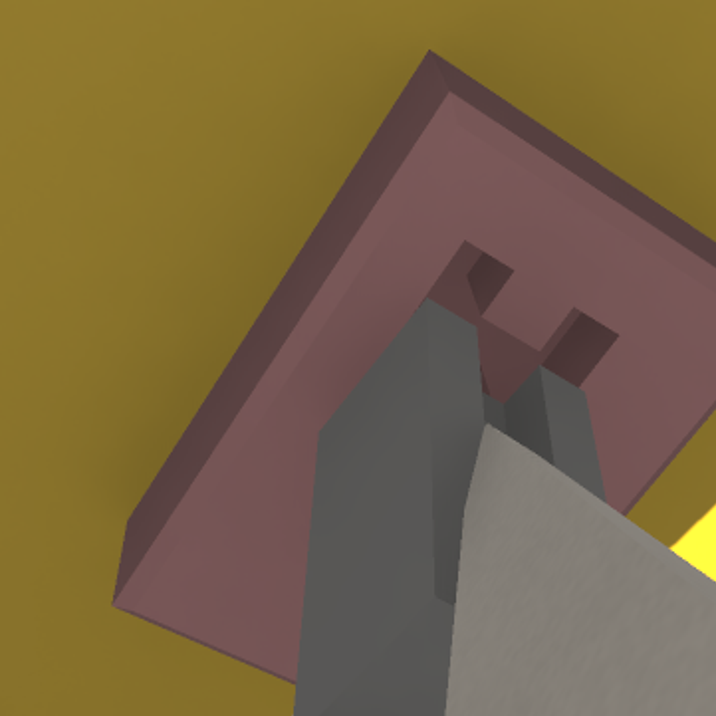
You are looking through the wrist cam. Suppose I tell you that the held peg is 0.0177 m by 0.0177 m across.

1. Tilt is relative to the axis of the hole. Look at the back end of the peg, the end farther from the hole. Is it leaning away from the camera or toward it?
Away

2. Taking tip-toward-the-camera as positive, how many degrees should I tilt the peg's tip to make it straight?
-6.4 degrees

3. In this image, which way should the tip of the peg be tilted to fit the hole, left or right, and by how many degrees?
Left, 7.2 degrees

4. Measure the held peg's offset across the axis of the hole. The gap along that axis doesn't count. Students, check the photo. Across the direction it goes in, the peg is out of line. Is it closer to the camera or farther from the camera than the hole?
Farther

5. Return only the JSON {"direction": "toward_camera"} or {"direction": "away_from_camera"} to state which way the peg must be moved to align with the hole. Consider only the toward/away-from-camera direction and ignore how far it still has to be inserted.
{"direction": "toward_camera"}

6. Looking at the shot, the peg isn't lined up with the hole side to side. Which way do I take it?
Right

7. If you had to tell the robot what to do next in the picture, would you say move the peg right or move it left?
I'd say move it right.

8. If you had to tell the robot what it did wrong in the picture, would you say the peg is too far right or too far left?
I'd say it's too far left.
